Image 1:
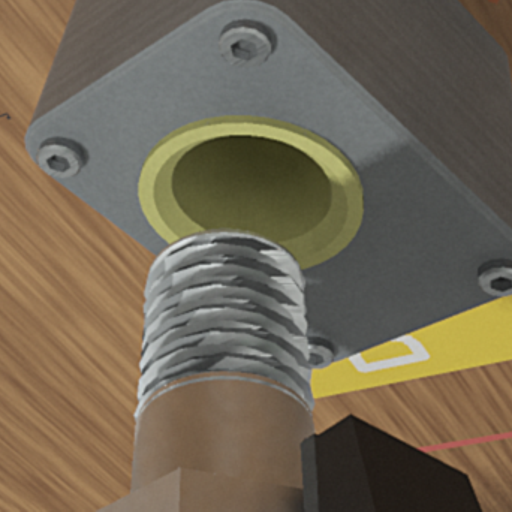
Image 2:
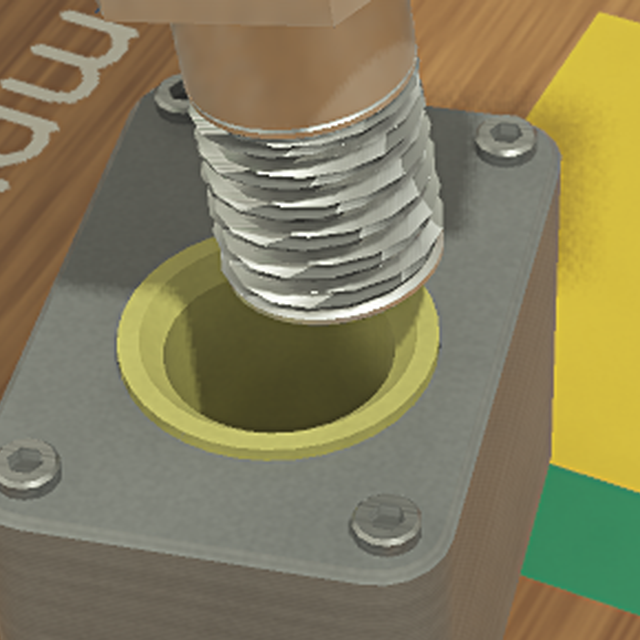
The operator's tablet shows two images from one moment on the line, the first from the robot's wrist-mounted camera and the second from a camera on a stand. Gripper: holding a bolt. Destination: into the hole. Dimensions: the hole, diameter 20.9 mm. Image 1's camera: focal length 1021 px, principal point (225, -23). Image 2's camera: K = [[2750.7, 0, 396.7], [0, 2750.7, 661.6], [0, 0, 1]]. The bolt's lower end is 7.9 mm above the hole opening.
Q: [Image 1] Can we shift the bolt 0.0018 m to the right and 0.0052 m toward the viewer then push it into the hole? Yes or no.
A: No. Tilt the bolt's rear end 6° to the left and 3° away from the viewer, pivoting on its tip. Then make that move, and push it straight in.
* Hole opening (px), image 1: (249, 203)
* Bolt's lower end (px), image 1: (225, 278)
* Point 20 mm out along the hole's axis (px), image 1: (232, 341)
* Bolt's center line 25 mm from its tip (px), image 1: (225, 471)
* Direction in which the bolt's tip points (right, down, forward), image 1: [0.00, -0.57, 0.82]
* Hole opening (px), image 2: (278, 333)
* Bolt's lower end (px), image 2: (335, 257)
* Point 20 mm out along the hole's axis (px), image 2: (265, 159)
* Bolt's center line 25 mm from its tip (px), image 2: (290, 14)
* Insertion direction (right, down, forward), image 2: [0.02, 0.64, 0.77]
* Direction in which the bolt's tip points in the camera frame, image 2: [0.13, 0.68, 0.72]
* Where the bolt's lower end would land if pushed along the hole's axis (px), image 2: (339, 324)
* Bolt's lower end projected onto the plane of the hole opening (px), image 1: (232, 227)
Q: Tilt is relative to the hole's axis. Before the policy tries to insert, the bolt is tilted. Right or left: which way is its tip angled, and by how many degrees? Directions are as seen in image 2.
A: Right, 6 degrees
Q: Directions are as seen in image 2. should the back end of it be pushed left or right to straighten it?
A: right
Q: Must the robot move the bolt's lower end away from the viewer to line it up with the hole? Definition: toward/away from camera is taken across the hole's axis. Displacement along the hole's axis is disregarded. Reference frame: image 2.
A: No
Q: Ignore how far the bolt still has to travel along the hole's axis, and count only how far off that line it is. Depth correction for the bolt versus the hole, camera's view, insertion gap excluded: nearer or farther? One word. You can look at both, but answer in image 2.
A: nearer
